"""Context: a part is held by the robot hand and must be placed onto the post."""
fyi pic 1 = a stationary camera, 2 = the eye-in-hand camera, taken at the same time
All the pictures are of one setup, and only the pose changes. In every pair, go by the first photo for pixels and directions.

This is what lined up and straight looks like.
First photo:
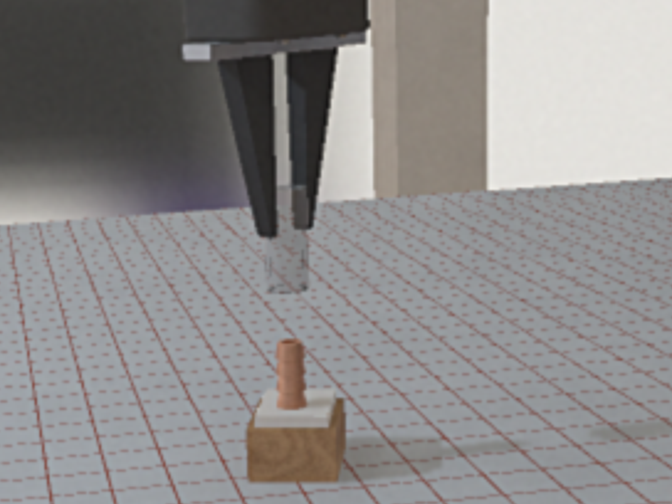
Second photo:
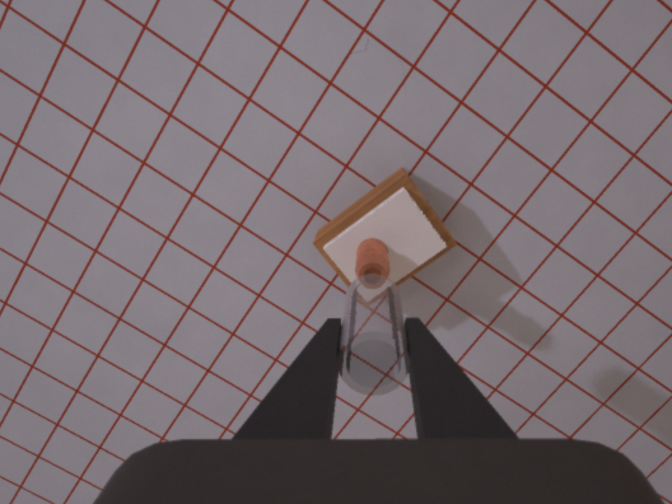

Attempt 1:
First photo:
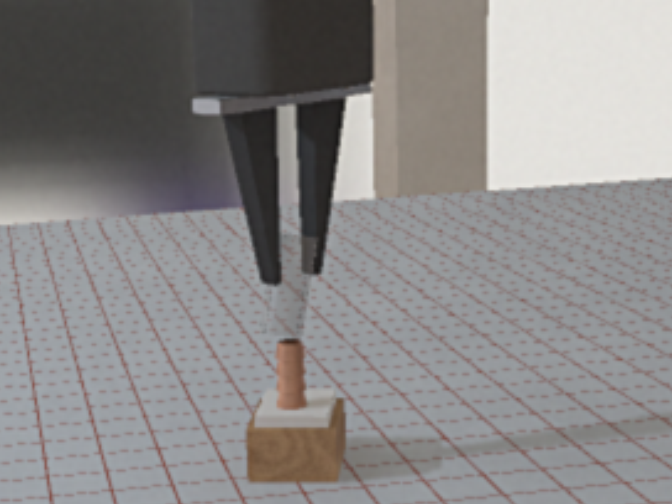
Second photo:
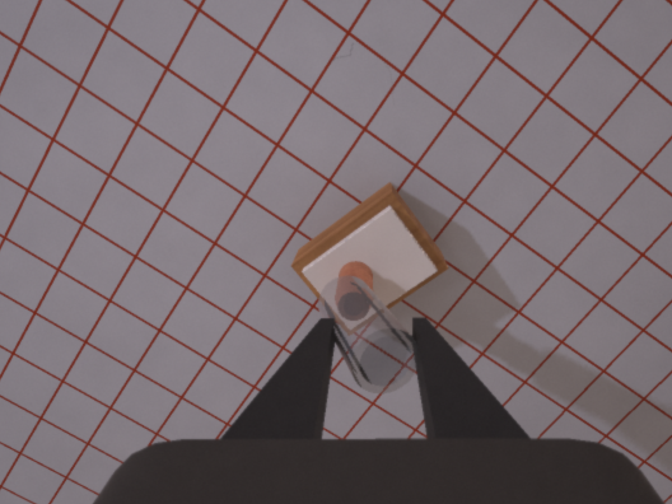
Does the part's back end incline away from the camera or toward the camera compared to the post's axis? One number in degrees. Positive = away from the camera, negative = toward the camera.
13

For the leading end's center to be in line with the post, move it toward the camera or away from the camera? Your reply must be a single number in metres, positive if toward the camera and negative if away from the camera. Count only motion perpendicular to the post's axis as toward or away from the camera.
0.0001

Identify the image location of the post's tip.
(289, 341)

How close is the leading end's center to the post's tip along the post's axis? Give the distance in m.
0.0027 m
